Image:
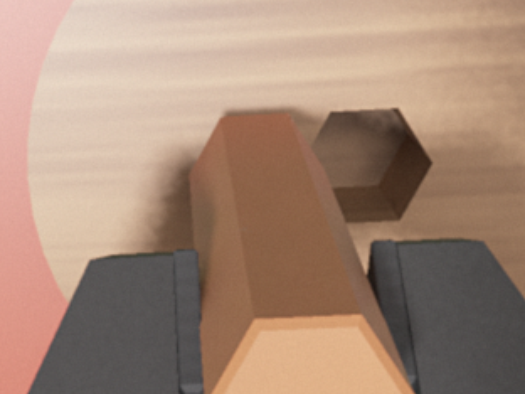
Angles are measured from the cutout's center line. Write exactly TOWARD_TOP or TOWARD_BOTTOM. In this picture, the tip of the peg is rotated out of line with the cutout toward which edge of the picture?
TOWARD_TOP
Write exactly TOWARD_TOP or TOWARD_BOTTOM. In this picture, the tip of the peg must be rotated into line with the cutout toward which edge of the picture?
TOWARD_BOTTOM
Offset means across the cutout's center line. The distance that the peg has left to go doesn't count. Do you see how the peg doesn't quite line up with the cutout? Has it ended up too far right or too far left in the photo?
It's ended up too far left.
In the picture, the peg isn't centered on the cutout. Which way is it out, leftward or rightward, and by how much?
Leftward, 13 mm
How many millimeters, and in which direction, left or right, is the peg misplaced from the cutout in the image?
13 mm, left
